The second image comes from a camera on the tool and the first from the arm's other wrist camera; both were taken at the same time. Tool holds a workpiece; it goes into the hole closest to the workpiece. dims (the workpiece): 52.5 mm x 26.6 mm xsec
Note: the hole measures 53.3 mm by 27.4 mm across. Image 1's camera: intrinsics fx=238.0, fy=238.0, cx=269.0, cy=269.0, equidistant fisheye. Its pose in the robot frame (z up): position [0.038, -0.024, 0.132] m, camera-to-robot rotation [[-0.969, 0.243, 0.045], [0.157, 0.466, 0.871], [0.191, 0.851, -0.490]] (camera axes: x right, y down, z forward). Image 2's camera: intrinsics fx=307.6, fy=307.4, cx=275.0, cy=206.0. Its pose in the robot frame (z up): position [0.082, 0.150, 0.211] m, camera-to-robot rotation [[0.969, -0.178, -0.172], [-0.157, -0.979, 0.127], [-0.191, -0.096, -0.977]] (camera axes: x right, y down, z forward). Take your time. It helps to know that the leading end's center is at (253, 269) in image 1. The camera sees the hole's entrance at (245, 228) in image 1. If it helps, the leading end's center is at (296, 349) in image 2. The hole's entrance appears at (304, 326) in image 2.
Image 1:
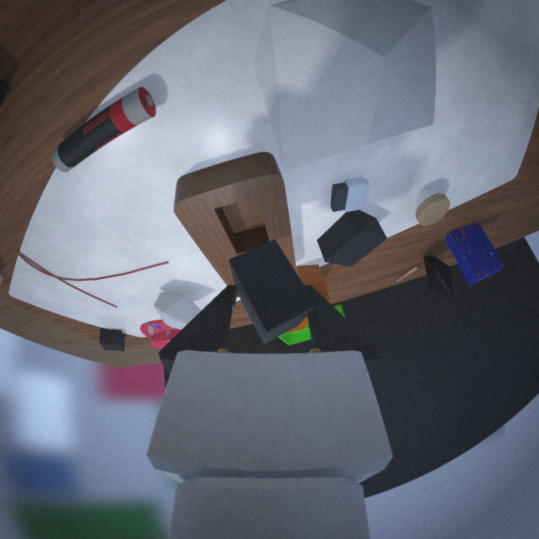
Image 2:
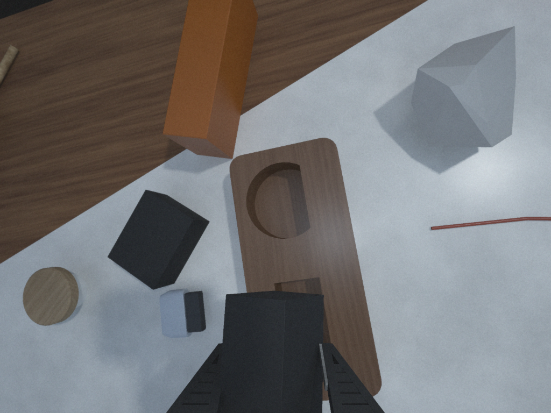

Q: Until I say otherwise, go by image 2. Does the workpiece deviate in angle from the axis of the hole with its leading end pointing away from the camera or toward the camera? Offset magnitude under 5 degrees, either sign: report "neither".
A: neither
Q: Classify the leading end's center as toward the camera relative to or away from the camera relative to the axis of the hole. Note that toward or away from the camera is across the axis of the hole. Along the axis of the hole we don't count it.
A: away
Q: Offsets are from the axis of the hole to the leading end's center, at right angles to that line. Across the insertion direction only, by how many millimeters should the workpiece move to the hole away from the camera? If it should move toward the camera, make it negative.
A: -1.4 mm
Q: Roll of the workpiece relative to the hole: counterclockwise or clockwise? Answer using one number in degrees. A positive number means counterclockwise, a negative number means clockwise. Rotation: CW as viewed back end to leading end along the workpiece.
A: -10
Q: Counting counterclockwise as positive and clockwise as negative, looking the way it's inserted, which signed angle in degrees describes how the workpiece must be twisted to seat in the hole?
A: 10°
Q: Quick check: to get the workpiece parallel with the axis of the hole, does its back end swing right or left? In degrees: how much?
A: right, 19 degrees
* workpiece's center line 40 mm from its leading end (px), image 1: (285, 327)
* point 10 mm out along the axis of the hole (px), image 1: (247, 240)
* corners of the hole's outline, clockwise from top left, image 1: (213, 208), (256, 196), (270, 245), (236, 253)
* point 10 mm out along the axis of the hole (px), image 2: (302, 331)
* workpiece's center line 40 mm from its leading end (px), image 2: (250, 371)
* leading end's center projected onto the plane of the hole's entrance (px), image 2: (303, 328)
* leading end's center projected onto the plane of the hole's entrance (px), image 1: (245, 227)
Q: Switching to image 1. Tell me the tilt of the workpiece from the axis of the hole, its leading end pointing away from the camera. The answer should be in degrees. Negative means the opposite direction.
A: -7
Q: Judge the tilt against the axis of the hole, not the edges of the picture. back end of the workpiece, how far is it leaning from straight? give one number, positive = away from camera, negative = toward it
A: +7°
